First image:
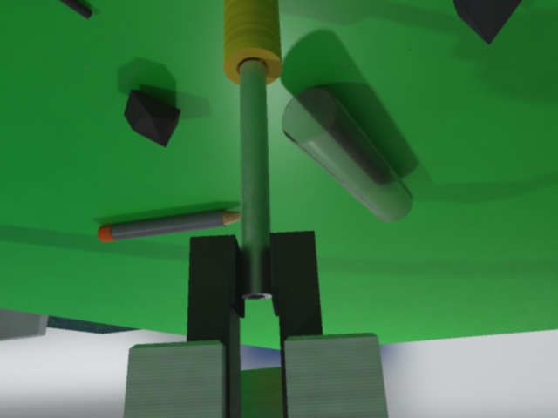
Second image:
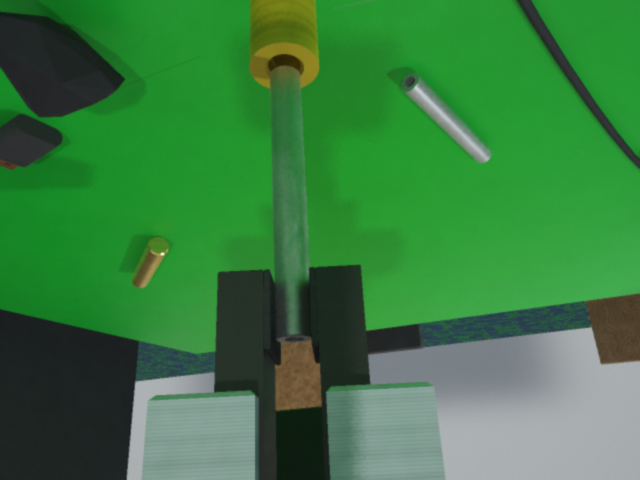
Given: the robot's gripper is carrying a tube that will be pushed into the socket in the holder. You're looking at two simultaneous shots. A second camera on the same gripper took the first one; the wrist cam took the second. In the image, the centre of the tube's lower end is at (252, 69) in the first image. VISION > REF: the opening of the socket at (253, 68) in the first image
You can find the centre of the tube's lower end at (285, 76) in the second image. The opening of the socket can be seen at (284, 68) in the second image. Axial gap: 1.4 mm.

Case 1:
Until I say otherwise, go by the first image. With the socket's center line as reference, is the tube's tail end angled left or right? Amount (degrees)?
Left, 1 deg
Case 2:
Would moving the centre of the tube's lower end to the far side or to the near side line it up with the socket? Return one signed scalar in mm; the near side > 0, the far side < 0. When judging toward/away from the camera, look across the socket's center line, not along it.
-1.5
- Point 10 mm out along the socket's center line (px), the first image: (253, 95)
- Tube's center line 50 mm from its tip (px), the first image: (255, 219)
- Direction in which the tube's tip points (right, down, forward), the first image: [-0.04, -0.92, 0.38]
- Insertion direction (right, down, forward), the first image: [-0.05, -0.92, 0.38]
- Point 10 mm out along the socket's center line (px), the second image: (285, 98)
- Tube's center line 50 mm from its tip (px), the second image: (291, 249)
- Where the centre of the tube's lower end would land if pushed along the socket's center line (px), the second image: (284, 71)
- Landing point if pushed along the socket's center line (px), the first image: (252, 65)
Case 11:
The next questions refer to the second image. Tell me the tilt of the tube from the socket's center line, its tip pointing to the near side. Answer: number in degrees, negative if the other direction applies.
0
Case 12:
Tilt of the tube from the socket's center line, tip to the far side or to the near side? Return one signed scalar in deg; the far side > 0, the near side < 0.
0
